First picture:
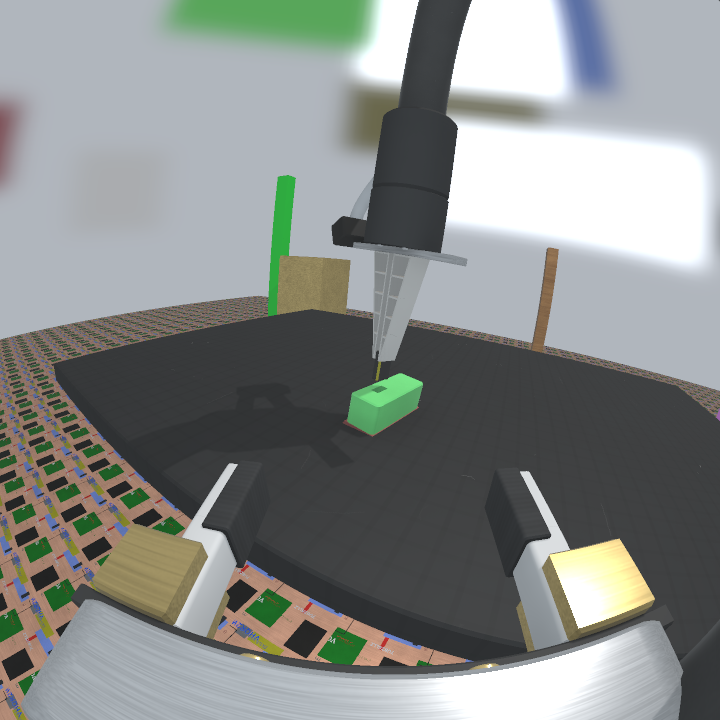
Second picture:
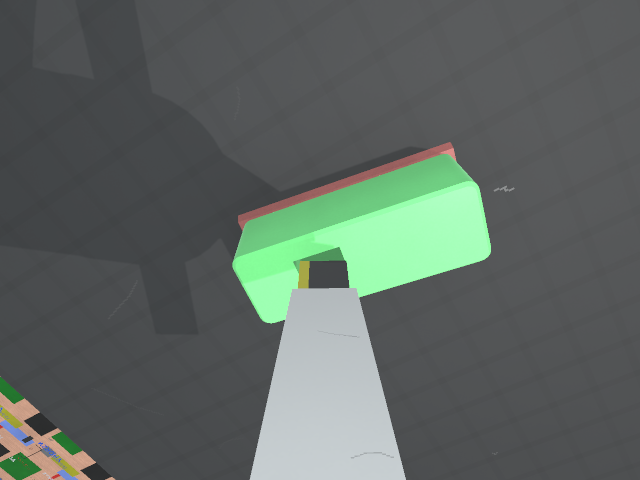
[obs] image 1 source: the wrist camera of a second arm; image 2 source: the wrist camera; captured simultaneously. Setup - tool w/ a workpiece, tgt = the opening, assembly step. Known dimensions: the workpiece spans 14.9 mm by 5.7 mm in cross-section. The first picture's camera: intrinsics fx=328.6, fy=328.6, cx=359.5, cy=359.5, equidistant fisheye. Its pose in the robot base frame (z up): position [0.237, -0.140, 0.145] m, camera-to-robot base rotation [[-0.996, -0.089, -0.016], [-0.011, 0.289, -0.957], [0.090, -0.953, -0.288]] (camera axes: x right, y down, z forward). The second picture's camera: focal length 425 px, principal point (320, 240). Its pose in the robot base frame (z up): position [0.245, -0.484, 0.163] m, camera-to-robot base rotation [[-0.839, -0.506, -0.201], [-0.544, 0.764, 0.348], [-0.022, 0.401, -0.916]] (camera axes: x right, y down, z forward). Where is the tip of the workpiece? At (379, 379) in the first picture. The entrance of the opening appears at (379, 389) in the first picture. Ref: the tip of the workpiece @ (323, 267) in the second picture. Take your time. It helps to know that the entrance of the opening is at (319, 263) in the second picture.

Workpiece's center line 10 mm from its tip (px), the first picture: (381, 369)
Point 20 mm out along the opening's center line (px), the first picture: (383, 369)
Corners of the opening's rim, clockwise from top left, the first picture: (371, 389), (381, 385), (387, 388), (377, 393)
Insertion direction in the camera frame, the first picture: [-0.17, 0.93, 0.34]
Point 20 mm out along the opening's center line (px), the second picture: (320, 297)
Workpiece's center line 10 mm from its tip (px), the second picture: (323, 284)
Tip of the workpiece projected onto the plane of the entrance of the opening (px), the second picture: (322, 254)
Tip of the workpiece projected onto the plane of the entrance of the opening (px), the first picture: (378, 387)
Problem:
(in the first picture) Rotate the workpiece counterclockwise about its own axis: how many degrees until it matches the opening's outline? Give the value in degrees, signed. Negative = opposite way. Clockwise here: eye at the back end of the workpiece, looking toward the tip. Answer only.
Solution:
19
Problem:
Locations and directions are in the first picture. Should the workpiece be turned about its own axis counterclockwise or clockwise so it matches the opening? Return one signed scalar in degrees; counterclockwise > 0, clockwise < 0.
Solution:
19
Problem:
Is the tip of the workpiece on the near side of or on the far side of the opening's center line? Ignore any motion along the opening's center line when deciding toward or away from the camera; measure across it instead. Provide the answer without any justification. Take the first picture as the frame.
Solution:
Far side
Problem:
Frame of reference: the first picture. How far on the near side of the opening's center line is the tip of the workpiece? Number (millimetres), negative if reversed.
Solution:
-3.5
